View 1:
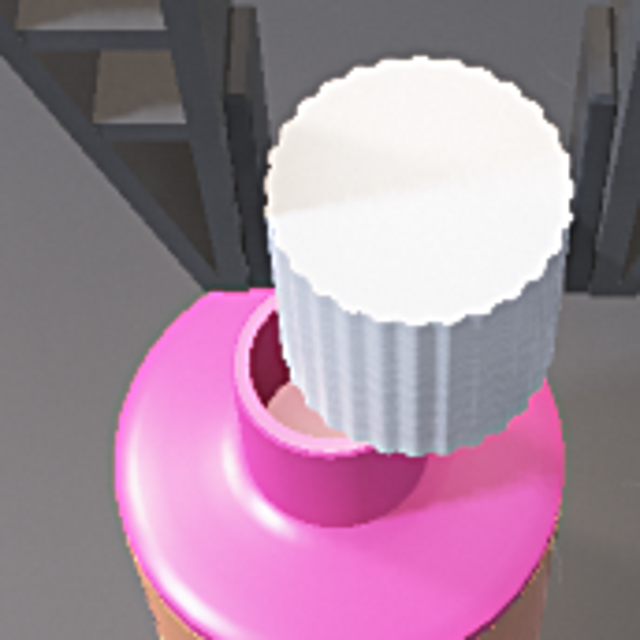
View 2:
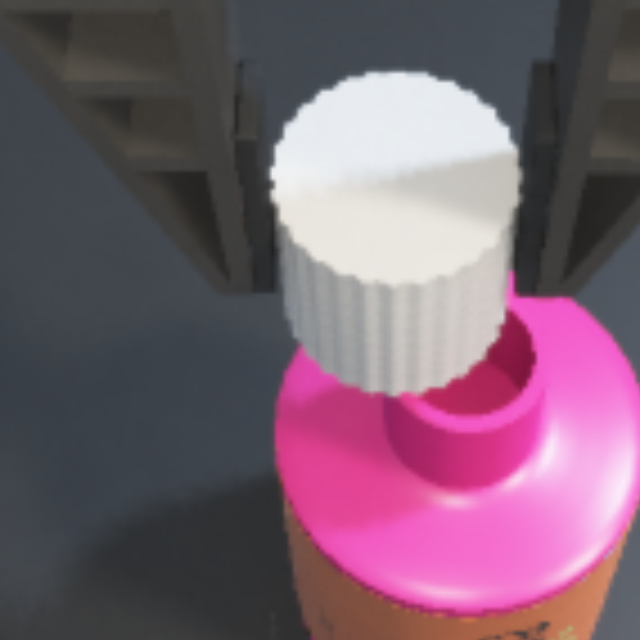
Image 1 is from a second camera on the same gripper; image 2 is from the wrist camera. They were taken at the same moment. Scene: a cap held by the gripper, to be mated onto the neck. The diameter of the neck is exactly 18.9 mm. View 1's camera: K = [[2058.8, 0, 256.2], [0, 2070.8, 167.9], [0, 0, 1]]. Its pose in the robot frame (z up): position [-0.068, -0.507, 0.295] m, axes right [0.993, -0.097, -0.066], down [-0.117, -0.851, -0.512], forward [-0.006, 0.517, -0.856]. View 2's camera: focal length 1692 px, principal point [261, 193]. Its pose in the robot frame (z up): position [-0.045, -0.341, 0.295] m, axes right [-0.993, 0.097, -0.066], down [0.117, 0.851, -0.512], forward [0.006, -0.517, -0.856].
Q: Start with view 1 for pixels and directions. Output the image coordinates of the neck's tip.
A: [330, 362]
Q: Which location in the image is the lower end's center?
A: [417, 329]
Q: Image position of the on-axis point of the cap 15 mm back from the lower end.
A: [417, 248]
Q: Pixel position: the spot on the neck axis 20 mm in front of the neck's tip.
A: [322, 260]
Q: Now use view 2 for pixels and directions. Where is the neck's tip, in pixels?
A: [466, 353]
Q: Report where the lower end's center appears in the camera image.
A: [395, 294]
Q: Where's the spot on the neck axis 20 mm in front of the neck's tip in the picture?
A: [474, 270]
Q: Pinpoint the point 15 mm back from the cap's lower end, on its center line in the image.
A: [395, 225]
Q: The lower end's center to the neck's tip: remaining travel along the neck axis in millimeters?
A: 10.8 mm
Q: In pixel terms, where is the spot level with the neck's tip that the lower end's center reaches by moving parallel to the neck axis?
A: [394, 337]
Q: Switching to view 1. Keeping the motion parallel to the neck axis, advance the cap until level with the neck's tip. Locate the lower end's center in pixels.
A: [417, 381]
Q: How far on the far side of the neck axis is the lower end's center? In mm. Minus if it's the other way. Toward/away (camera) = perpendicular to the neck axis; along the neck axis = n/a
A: -2.3
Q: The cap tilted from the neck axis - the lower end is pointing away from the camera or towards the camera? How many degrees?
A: 0.0°
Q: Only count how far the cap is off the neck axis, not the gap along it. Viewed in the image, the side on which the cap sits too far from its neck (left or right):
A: Right
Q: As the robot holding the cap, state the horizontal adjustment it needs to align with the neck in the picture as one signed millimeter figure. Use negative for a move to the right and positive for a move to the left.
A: +8.0 mm
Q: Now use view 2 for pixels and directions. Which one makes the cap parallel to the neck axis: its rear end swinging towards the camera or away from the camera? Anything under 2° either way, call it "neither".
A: neither
